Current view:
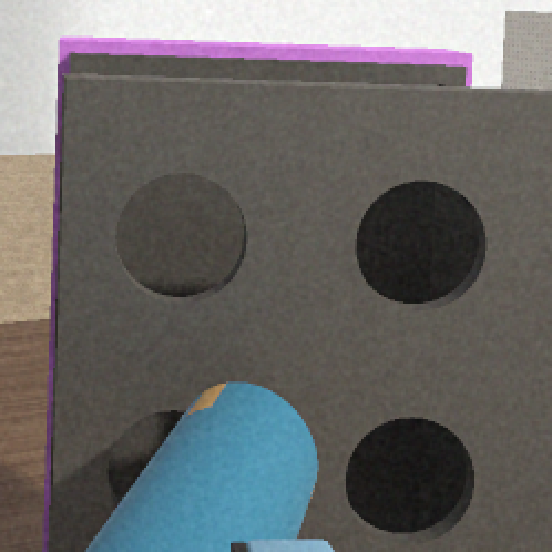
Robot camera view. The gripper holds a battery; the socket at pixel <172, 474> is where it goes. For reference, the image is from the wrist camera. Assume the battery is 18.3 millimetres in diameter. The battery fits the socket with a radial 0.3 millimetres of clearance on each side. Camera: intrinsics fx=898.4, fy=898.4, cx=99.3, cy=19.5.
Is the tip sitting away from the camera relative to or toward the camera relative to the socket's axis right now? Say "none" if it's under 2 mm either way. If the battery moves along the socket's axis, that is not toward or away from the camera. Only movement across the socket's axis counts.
Toward
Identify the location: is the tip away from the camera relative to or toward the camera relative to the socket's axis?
Toward
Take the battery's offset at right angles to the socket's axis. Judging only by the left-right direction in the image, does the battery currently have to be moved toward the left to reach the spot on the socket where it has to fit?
Yes
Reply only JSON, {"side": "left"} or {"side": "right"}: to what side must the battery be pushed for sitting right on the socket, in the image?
{"side": "left"}
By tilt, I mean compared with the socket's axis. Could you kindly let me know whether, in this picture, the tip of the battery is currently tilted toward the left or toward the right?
The tip is tilted toward the right.
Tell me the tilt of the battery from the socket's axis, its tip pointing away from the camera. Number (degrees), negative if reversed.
+6.9
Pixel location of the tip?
x=247, y=450
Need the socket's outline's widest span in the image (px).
130 px
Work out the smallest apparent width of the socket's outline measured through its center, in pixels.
126 px
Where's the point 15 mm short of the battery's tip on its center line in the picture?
x=217, y=510
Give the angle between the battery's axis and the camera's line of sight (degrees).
29.5°
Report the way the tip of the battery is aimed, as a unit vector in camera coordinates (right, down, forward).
[0.39, -0.02, 0.92]
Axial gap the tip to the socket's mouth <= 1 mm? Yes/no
No
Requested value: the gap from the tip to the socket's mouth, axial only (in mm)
11.8 mm
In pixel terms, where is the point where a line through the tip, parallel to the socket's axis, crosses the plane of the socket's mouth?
x=233, y=408
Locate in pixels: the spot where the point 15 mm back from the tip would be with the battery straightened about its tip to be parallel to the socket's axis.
x=270, y=518
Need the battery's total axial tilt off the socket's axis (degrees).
23.6°
